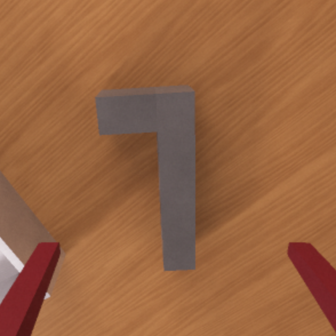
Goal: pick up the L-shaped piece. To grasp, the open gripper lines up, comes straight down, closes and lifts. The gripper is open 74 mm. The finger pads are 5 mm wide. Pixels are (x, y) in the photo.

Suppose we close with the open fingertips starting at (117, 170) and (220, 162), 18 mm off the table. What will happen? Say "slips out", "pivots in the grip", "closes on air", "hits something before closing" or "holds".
holds
